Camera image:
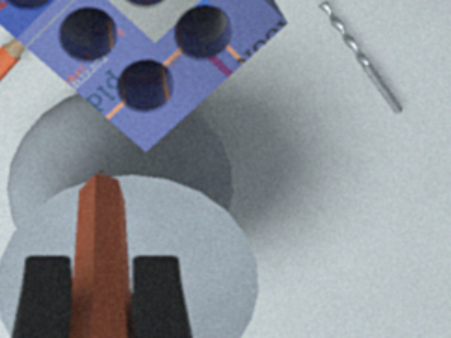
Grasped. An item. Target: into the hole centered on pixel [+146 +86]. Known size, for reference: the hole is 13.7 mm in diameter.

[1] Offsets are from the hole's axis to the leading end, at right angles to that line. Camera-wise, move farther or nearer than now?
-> Nearer
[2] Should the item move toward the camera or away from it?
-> toward
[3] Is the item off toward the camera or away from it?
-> away
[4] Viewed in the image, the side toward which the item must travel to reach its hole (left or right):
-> Right
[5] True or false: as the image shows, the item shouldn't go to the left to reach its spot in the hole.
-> True
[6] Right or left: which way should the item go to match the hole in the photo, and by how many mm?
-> Right, 11.8 mm
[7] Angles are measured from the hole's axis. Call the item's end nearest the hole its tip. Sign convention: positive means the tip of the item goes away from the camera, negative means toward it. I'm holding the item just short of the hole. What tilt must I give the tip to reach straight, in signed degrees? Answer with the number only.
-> -11
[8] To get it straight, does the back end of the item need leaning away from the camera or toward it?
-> Away from the camera
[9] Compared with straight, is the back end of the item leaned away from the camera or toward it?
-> Toward the camera
